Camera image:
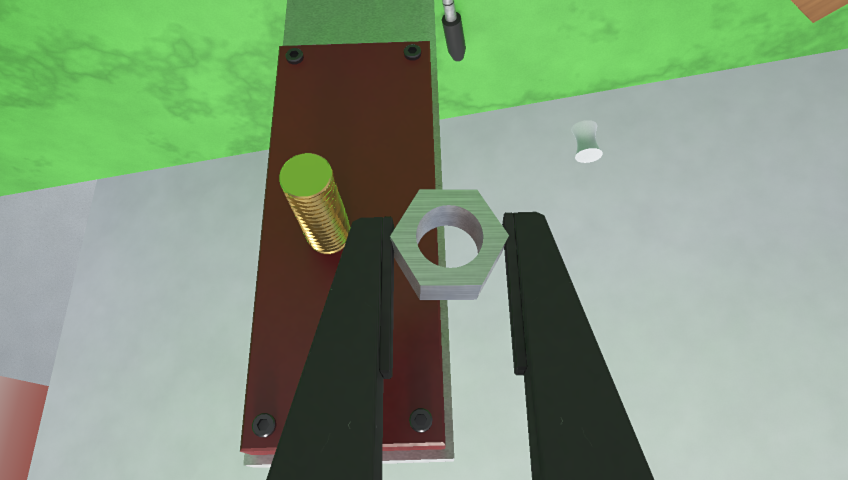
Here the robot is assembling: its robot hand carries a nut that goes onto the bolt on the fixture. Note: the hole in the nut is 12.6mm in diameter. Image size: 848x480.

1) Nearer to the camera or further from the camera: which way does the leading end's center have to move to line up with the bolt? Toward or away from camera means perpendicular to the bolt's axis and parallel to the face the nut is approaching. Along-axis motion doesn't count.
further

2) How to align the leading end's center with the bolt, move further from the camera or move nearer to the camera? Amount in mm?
further, 26 mm

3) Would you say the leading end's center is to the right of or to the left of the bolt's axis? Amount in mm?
right, 25 mm

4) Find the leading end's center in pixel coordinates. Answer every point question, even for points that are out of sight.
(446, 254)

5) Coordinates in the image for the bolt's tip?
(305, 174)

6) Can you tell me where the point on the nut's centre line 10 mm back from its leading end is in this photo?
(449, 236)

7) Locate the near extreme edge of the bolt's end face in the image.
(309, 197)

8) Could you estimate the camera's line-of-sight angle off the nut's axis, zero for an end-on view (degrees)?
20 degrees

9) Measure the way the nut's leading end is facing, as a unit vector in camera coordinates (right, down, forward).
[-0.02, 0.37, 0.93]

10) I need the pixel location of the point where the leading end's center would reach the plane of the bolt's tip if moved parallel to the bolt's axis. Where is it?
(446, 255)
